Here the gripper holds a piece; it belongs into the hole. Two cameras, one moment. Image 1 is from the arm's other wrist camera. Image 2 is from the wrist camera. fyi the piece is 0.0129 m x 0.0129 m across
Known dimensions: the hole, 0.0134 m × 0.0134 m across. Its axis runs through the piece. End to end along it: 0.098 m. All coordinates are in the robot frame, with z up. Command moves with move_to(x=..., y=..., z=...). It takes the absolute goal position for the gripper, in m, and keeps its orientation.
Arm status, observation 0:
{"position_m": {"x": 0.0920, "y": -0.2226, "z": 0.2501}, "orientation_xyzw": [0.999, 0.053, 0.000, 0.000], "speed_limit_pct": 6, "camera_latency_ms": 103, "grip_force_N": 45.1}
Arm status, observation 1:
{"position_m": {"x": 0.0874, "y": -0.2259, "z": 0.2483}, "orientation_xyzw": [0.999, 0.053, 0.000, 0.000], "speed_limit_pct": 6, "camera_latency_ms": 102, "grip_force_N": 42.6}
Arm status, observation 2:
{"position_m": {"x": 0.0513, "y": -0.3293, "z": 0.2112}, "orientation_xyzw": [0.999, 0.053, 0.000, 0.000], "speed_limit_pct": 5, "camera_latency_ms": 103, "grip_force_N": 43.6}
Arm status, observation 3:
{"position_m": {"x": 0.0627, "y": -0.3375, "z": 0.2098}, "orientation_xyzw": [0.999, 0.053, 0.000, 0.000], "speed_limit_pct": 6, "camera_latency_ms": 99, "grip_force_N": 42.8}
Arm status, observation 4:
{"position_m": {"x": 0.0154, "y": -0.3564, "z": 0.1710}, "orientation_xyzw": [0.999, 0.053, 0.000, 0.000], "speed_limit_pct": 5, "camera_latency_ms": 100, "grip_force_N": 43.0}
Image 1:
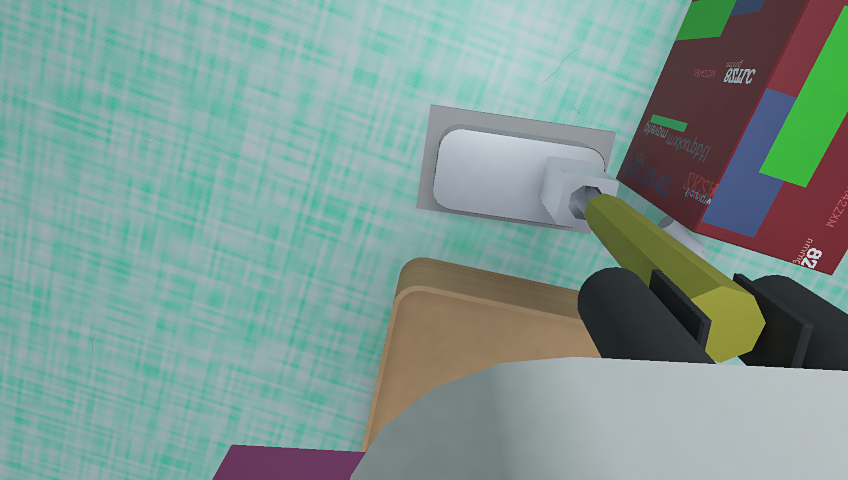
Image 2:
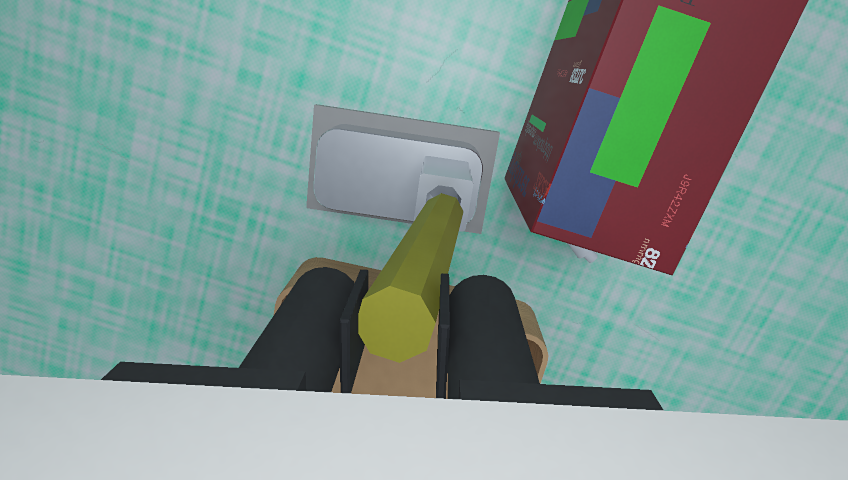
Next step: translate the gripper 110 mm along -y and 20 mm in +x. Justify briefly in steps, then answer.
Now at {"x": 0.0154, "y": -0.3564, "z": 0.1710}
Move by {"x": 0.0200, "y": -0.1100, "z": 0.0000}
x: 0.0154 + 0.0200 = 0.0354
y: -0.3564 - 0.1100 = -0.4664
z: 0.1710 + 0.0000 = 0.1710
Answer: move_to(x=0.0354, y=-0.4664, z=0.1710)
